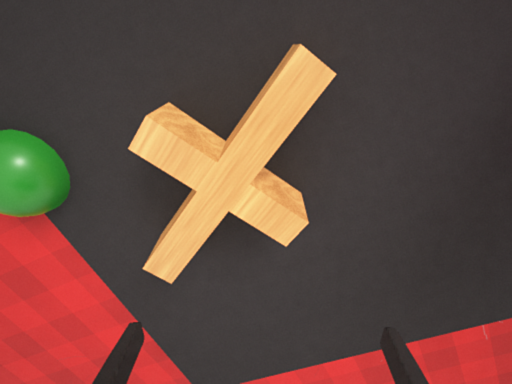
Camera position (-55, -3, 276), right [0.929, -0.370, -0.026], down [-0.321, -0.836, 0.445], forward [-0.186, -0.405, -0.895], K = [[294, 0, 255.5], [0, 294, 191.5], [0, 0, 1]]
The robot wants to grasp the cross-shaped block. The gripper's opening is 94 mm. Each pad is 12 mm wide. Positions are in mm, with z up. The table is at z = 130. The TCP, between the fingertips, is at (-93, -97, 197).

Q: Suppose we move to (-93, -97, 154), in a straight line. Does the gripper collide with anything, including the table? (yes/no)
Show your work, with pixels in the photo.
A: Path of the gripper's tip: (261, 332) to (262, 260)
Height above the table: 67 mm to 24 mm
After 38 mm, a finger hits the cross-shaped block at (167, 259).
Answer: yes

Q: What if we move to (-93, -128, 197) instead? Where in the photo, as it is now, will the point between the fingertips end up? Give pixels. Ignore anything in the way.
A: (286, 377)
